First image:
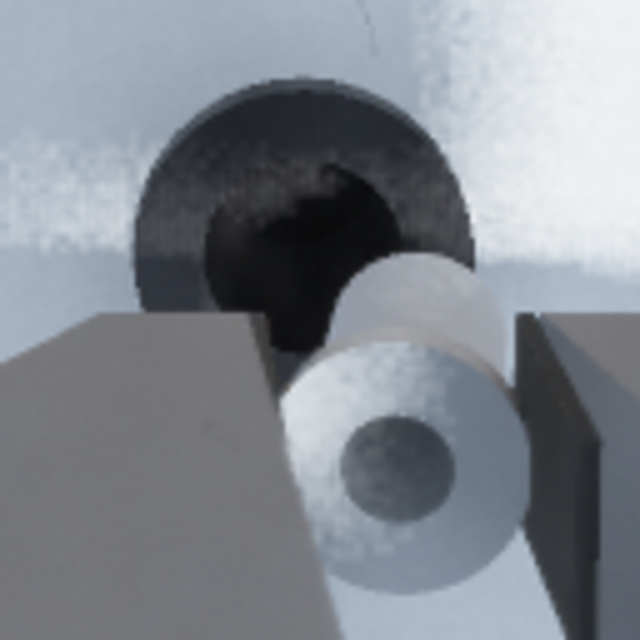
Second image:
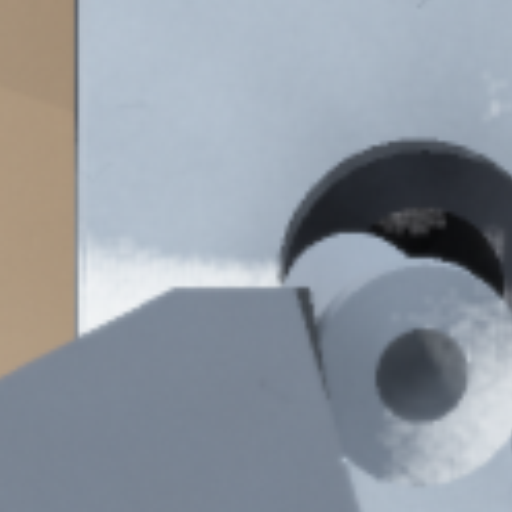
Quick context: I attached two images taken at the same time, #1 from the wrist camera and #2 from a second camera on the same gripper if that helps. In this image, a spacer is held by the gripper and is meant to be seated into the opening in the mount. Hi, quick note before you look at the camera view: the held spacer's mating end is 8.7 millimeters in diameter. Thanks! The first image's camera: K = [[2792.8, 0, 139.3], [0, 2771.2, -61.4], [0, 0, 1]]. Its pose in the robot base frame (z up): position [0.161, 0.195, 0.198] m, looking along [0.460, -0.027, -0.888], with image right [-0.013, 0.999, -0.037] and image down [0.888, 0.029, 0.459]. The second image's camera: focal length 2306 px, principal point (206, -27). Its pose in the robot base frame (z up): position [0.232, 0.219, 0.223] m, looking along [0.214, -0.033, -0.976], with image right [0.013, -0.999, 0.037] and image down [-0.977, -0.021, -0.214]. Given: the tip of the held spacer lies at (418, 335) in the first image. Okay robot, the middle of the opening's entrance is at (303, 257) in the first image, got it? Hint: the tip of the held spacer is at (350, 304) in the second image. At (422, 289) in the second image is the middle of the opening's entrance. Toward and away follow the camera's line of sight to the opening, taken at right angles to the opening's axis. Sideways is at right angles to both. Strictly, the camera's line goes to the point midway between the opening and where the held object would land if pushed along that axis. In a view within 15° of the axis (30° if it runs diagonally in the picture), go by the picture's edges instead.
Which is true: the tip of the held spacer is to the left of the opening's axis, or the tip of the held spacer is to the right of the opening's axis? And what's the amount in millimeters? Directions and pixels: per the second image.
4.5 mm left
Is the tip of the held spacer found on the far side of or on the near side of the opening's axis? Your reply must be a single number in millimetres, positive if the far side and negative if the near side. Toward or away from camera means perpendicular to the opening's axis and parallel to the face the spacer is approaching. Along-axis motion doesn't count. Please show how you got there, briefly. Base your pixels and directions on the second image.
The second image: tip at (350, 304), opening at (422, 289)
The first image: tip at (418, 335), opening at (303, 257)
Let g be the gap along the axis, d the offset away from the second image's camera, and s the offset to the right in the second image
s ≈ -4.5 mm
In the second image it looks -1.1 mm out along the axis: 0.29 g + 0.96 d + 0.05 s = -1.1
In the first image it looks 4.4 mm out along the axis: 0.24 g - 0.93 d + 0.29 s = 4.4
Solving: g = 9.3 mm, d = -3.7 mm
Final answer: -3.7
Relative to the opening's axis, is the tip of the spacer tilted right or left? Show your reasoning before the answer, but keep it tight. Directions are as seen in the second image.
Tip at (350, 304)
10 mm back along its center line: (388, 341)
If it were straight, that would be at (368, 353)
The difference has a component of 23.0 px right
At about 17.78 px/mm, that's 23.0 / 17.78 = 1.3 mm
Its back end leans asin(1.3 / 10) = 7° that way, so its tip points left
Final answer: Left
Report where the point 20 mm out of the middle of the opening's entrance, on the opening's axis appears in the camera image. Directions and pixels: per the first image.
(313, 361)
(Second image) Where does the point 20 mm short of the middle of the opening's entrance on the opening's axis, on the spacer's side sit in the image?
(467, 385)
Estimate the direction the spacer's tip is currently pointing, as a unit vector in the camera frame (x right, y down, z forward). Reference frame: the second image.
[-0.15, -0.07, 0.99]
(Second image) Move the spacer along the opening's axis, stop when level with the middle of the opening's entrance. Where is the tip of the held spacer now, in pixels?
(336, 265)
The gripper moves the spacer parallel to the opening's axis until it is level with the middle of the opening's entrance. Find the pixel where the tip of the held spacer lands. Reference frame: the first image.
(407, 288)
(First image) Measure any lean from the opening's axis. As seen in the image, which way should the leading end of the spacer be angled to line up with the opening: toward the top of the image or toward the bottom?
bottom
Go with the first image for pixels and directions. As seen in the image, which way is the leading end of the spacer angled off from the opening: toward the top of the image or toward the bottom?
top
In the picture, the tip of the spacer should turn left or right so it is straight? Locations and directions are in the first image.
left
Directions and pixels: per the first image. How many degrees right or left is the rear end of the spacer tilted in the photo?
7° left.
